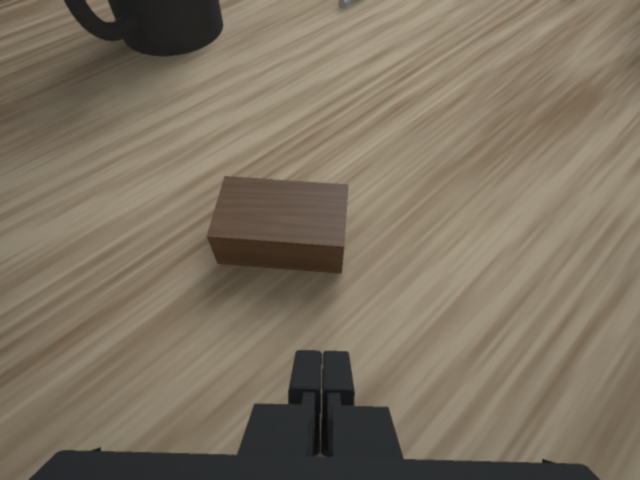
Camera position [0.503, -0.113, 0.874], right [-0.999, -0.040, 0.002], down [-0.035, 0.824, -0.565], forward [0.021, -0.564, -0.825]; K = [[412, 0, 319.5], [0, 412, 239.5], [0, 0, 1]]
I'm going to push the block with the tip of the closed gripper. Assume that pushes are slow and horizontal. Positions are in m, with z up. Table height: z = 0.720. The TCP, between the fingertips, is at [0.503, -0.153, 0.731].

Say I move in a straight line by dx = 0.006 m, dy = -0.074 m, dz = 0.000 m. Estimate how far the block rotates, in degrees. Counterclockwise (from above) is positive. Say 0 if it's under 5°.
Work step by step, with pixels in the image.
The push goes from [321, 378] to [314, 207].
In the image, it goes mostly up.
The center of mass is at [282, 224].
The push's line passes right of the center of mass.
Pushing up, right of the center of mass, turns it counterclockwise.
Answer: 45

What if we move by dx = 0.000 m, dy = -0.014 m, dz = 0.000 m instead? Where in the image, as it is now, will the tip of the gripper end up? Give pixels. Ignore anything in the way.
[323, 338]
